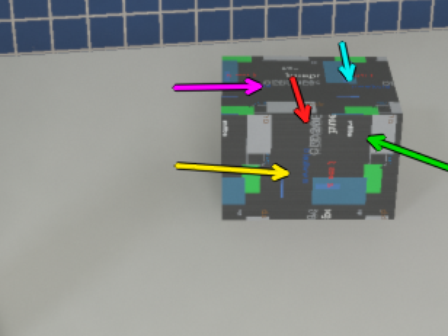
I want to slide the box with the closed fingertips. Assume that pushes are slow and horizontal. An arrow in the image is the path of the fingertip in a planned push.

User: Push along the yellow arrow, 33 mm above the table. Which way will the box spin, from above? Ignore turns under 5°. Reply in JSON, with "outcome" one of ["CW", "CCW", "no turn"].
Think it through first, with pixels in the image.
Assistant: The push goes from (177, 165) to (285, 173).
In the image, it goes mostly right.
The center of mass is at (306, 136).
The push's line passes below the center of mass.
Pushing right, below the center of mass, turns it counterclockwise.
Answer: {"outcome": "CCW"}
